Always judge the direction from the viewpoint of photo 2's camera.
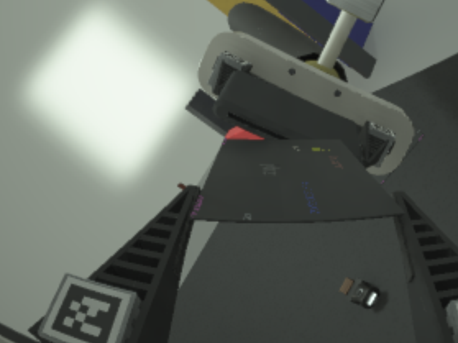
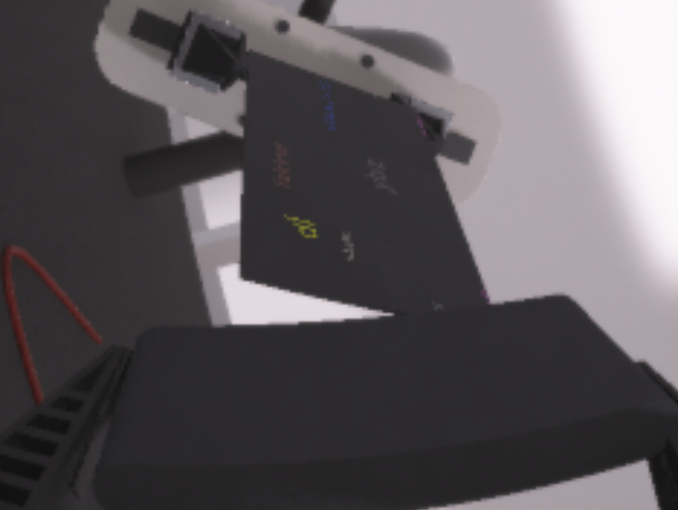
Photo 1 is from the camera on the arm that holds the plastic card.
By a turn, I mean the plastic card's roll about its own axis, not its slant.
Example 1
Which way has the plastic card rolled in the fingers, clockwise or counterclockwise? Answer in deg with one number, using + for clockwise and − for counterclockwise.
+1
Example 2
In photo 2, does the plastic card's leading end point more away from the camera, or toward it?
toward
